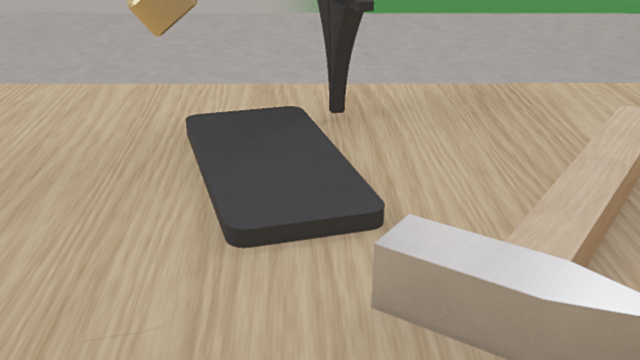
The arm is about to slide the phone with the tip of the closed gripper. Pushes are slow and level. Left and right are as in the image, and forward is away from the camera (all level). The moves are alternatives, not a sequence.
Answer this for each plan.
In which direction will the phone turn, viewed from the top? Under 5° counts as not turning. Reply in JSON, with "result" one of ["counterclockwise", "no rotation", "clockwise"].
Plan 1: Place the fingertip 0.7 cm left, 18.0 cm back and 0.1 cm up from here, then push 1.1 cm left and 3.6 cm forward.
{"result": "no rotation"}
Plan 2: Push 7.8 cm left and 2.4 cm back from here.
{"result": "counterclockwise"}
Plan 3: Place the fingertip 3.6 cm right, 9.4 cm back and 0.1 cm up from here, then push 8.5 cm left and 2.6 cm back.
{"result": "clockwise"}
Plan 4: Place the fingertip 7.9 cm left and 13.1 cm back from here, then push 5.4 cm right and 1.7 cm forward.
{"result": "counterclockwise"}
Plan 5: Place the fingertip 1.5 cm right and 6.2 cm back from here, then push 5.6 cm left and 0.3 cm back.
{"result": "counterclockwise"}
